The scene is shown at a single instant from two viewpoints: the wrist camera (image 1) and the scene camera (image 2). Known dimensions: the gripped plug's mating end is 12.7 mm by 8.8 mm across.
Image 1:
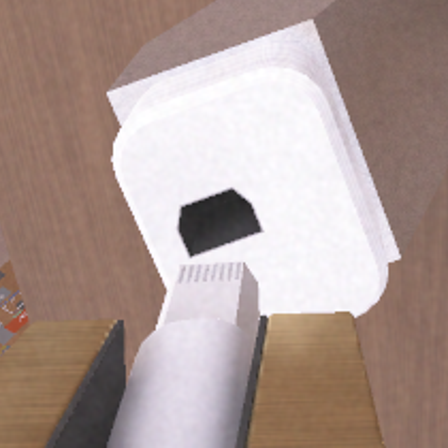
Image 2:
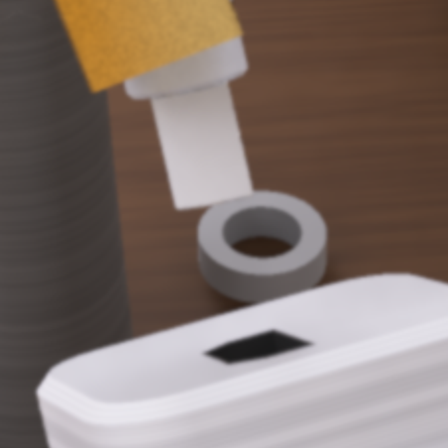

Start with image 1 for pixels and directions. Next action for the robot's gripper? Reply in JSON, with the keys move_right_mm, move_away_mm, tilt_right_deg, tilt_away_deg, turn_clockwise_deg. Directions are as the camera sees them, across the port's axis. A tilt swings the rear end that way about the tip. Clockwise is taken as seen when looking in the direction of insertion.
{"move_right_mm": -1.8, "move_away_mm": 1.1, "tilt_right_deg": 0, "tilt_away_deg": 0, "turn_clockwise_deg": -18}

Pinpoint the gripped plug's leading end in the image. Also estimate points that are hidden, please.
x=214, y=289

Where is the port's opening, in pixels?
x=216, y=220

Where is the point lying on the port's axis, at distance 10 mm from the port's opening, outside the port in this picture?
x=207, y=259

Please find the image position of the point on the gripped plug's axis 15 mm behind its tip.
x=196, y=379

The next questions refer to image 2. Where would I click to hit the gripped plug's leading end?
x=214, y=196

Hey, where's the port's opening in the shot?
x=254, y=347

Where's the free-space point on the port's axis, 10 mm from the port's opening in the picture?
x=235, y=262

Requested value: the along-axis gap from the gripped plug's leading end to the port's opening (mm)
18

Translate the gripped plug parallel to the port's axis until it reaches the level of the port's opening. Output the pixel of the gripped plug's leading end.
x=248, y=345

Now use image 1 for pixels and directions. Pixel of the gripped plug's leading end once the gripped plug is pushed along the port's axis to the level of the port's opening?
x=228, y=216

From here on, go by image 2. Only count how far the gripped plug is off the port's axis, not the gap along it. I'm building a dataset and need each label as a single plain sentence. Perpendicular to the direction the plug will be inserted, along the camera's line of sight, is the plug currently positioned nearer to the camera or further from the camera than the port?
It is positioned further from the camera.
